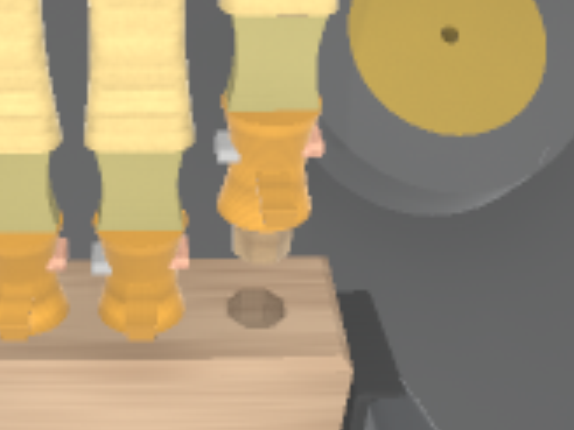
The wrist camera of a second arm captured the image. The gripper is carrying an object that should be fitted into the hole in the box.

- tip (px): (260, 246)
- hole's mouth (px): (256, 305)
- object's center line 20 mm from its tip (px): (271, 108)
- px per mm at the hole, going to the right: 7.7
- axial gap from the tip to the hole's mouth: 10.1 mm
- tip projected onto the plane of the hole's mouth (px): (255, 305)
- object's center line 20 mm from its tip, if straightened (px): (271, 108)
